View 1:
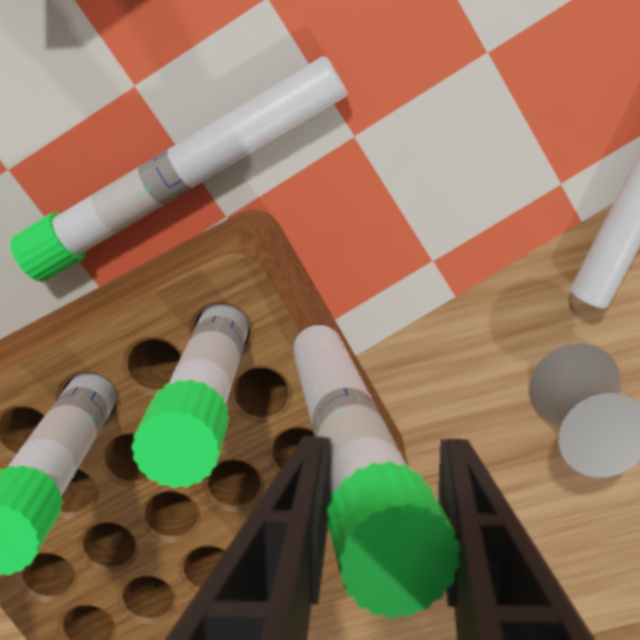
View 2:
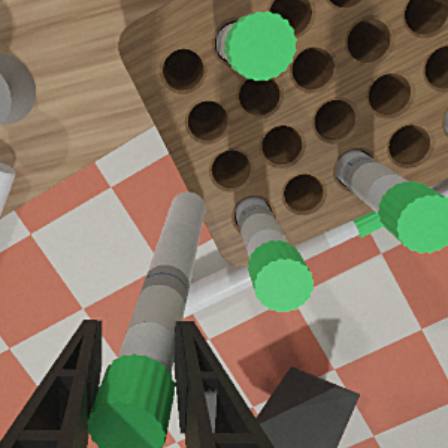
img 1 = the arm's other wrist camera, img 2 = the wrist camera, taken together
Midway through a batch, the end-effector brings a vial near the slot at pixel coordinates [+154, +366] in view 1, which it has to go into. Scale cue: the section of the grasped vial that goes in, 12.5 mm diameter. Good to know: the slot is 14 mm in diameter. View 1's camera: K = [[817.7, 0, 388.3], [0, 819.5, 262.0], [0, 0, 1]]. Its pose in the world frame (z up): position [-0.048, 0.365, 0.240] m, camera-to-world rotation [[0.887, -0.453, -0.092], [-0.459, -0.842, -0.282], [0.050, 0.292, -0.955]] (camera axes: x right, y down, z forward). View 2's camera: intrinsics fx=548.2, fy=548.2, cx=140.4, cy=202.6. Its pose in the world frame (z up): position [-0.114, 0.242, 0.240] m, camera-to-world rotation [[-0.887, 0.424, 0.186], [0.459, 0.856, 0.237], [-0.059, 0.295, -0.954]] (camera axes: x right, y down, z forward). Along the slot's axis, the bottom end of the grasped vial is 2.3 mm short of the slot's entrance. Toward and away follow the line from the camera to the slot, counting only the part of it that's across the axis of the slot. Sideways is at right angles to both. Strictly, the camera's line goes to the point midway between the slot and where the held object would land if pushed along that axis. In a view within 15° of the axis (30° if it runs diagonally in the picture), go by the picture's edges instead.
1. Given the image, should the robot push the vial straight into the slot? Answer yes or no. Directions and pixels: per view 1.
No. Swing the vial's rear end 5° to the left and 10° further from the camera, pivoting on its tip. Shift the vial 37.3 mm to the left and 18.3 mm further from the camera. Then guide it straight in.
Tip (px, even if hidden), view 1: [317, 348]
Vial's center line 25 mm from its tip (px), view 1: [329, 378]
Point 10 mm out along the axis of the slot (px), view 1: [145, 383]
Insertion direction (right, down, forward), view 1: [-0.05, -0.29, 0.96]
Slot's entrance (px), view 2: [304, 193]
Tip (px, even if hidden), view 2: [188, 206]
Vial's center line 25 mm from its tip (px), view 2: [179, 239]
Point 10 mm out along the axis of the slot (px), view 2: [310, 202]
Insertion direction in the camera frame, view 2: [0.06, -0.30, 0.95]
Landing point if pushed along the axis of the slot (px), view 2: [188, 204]
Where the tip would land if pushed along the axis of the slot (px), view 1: [318, 345]
